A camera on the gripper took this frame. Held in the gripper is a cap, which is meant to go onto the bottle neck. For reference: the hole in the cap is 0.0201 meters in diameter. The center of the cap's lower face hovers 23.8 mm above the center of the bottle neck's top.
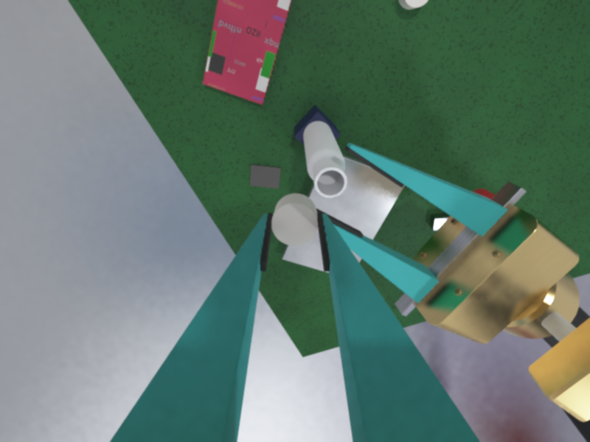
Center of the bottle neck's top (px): (330, 183)
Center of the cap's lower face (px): (295, 213)
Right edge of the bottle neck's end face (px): (347, 180)
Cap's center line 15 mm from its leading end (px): (294, 224)
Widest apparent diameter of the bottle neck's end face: 33 px
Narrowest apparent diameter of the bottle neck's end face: 30 px
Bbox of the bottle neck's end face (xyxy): [314, 167, 347, 198]
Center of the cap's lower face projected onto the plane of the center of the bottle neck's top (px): (295, 194)
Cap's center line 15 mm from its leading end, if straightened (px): (296, 227)
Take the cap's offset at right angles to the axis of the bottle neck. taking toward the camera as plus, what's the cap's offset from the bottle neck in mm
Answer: -4.1 mm
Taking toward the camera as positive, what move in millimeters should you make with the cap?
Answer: 4.1 mm
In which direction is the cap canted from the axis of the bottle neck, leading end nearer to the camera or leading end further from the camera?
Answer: Further
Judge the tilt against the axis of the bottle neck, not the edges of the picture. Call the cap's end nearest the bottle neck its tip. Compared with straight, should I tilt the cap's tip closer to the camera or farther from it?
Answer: Closer to the camera.
